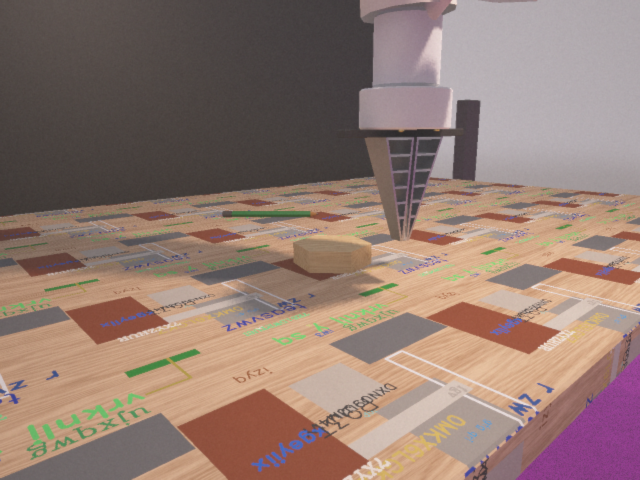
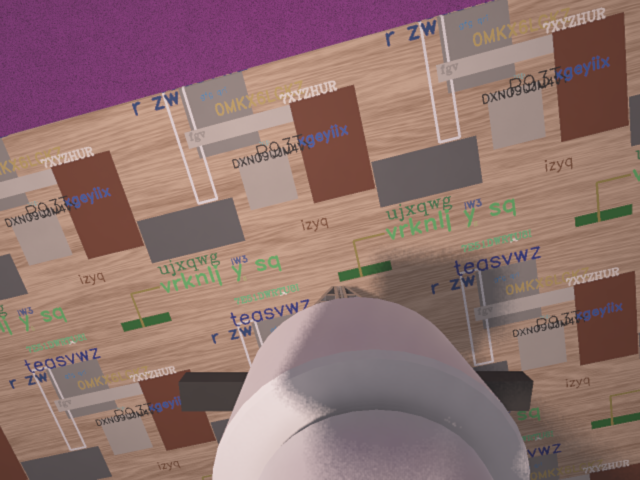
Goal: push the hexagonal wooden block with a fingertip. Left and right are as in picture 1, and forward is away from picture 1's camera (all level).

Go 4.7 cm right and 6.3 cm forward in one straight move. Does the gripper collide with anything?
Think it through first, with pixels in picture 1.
Path of the gripper's tip: (400, 239) to (438, 223)
Height above the table: 3.8 cm to 3.8 cm
Nothing is in the way.
Answer: No.
